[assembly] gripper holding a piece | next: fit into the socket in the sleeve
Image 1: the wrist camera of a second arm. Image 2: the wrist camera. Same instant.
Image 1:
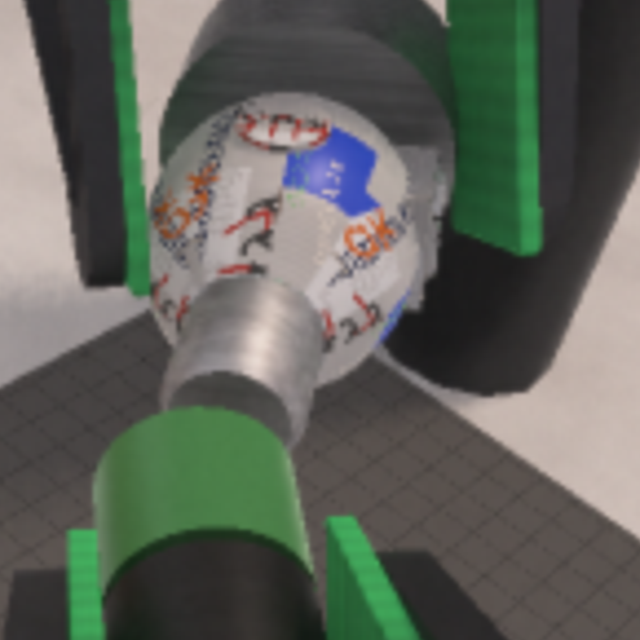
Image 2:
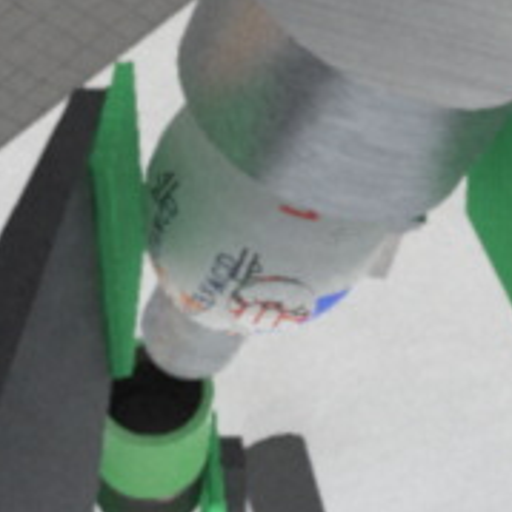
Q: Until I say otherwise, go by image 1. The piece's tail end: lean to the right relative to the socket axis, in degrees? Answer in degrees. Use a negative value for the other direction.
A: +15.6

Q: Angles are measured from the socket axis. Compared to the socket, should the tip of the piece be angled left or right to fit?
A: Right.

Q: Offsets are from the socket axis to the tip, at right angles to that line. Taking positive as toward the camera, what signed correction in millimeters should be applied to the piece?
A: +1.6 mm

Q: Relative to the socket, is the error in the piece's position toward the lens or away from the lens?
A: Away from the lens
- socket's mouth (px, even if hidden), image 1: [193, 486]
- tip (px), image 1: [228, 422]
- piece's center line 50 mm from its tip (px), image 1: [311, 137]
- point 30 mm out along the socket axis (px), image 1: [167, 278]
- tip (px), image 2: [184, 339]
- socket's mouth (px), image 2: [152, 388]
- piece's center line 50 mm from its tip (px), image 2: [347, 59]
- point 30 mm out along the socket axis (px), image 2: [159, 244]
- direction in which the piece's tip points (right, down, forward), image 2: [-0.36, 0.71, 0.61]
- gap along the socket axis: 9.5 mm
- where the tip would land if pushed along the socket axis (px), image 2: [181, 380]
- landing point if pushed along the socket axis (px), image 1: [240, 495]

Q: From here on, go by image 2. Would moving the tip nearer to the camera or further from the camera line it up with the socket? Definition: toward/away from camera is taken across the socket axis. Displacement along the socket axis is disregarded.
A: nearer

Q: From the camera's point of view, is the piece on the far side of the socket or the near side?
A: The far side
